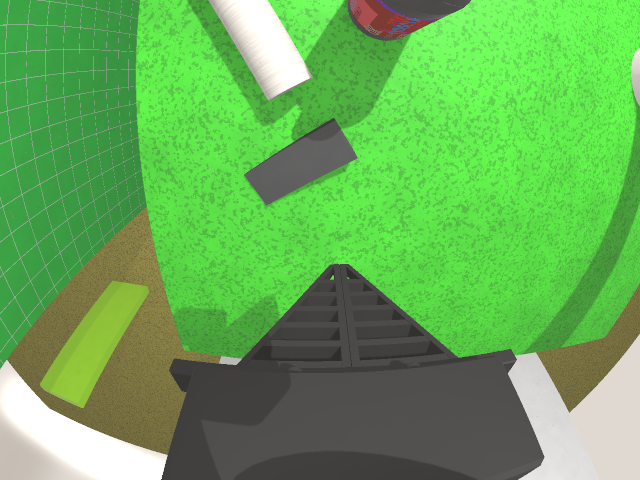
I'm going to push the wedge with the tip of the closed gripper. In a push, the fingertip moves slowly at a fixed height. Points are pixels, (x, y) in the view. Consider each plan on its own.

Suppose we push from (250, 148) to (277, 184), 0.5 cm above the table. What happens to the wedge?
It slides, and turns counterclockwise by about 25° (seen from above).

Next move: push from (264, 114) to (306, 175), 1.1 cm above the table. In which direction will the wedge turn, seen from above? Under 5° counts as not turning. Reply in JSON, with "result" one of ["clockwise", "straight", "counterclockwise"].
{"result": "counterclockwise"}

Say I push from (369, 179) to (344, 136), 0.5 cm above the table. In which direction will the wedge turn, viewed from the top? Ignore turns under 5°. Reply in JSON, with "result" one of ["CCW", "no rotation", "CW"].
{"result": "CCW"}

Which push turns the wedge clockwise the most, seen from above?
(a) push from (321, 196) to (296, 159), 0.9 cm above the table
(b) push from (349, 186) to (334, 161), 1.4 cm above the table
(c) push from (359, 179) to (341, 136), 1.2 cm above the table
(a)
